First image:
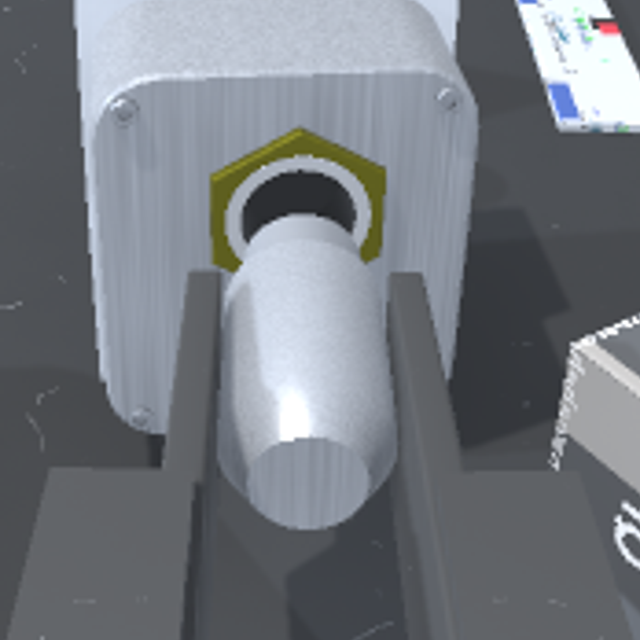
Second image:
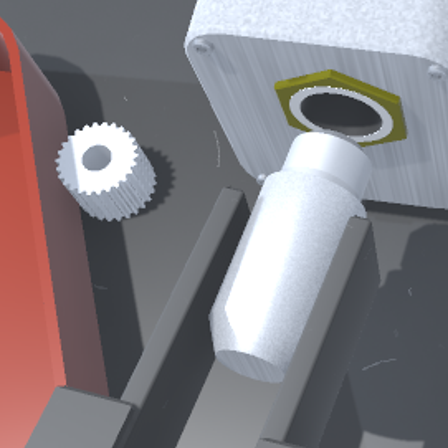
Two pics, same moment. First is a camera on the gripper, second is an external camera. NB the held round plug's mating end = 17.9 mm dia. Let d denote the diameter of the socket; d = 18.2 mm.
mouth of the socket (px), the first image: [298, 220]
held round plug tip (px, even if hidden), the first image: [302, 257]
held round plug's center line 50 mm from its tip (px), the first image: [307, 468]
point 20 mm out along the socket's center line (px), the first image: [315, 295]
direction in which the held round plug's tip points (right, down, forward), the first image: [0.00, -0.47, 0.88]
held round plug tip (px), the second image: [336, 146]
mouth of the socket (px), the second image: [341, 115]
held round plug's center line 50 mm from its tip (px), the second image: [256, 353]
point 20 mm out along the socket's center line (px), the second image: [321, 197]
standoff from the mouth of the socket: 6.3 mm
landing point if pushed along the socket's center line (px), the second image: [342, 121]
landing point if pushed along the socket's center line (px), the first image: [297, 234]

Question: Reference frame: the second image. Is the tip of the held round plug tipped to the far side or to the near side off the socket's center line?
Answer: far side

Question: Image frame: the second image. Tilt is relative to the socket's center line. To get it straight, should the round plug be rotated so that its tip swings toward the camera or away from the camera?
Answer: Toward the camera

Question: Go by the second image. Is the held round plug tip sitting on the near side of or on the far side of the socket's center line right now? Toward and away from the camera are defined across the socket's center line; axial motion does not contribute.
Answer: far side

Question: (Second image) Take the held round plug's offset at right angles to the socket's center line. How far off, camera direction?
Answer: 2.6 mm too far from the camera.

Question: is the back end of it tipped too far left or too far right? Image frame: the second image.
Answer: left

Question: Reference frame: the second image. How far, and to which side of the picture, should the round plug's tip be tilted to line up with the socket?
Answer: 7° to the left

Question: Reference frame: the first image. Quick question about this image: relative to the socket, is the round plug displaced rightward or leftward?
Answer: It's displaced leftward.

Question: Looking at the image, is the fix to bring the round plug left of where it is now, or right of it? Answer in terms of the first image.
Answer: The fix is to bring it right.
